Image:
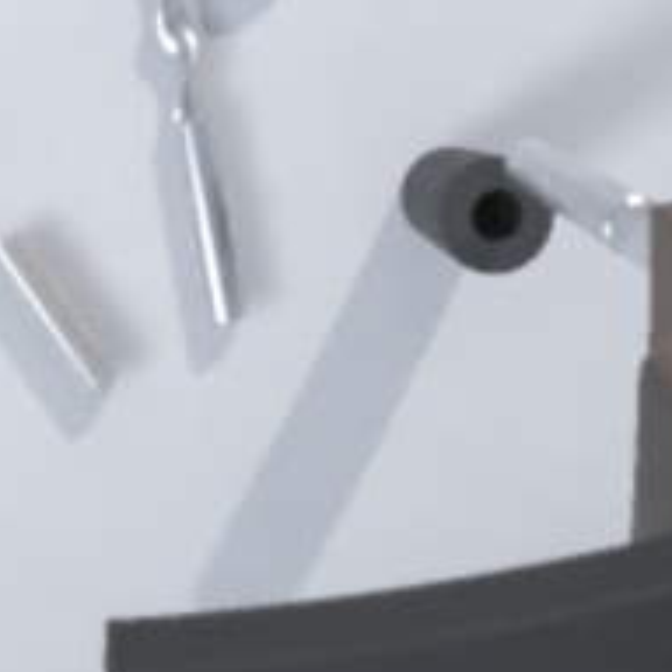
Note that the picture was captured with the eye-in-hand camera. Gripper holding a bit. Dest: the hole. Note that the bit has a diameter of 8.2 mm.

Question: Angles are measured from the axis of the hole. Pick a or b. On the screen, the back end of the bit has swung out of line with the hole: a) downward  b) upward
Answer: a
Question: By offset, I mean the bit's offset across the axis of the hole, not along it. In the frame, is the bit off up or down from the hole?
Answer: up
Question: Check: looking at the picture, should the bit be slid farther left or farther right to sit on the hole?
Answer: Farther left
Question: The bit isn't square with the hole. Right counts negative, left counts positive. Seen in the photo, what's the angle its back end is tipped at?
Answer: -6.3°
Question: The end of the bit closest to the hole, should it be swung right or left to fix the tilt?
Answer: It should be swung right.
